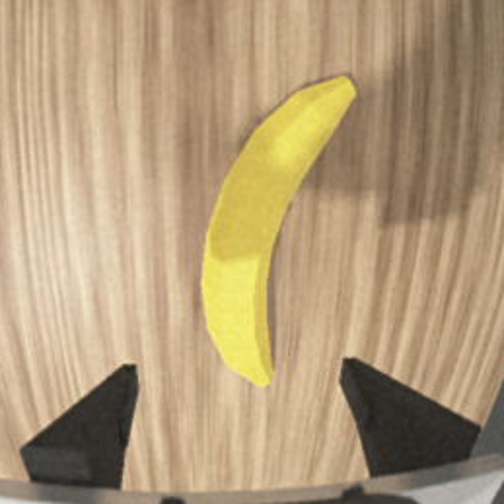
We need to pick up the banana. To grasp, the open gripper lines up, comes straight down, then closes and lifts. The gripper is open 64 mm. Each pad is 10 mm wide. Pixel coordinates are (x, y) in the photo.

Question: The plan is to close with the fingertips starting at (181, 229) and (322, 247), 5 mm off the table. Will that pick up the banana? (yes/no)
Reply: yes
